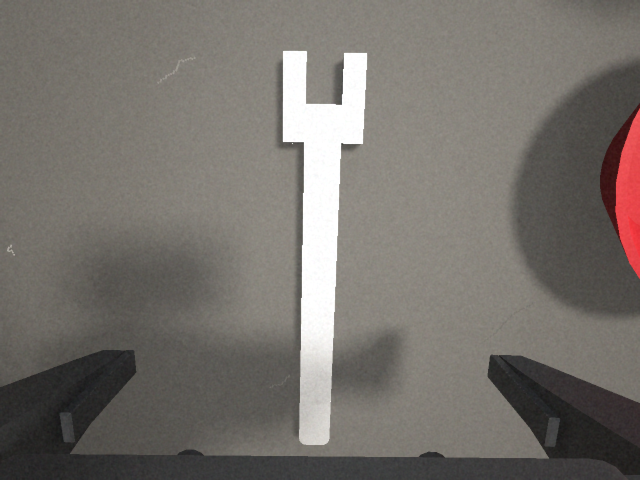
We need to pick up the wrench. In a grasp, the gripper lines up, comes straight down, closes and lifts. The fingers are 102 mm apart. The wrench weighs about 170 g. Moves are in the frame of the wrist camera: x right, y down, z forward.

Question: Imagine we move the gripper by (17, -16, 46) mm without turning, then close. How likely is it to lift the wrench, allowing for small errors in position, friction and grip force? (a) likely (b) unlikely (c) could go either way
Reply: c

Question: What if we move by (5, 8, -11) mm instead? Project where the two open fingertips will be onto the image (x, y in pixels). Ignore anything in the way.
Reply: (135, 405) and (528, 409)

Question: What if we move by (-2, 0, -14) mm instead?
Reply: (96, 381) and (507, 386)
